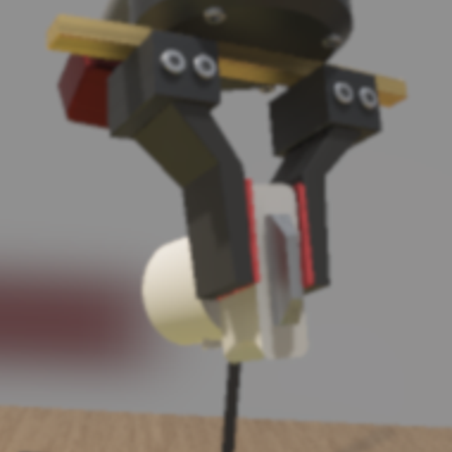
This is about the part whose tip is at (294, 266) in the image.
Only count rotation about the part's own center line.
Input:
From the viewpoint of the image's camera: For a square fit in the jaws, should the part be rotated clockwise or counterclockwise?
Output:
clockwise
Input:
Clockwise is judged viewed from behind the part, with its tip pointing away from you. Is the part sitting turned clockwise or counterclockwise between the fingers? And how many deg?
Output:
clockwise, 4°
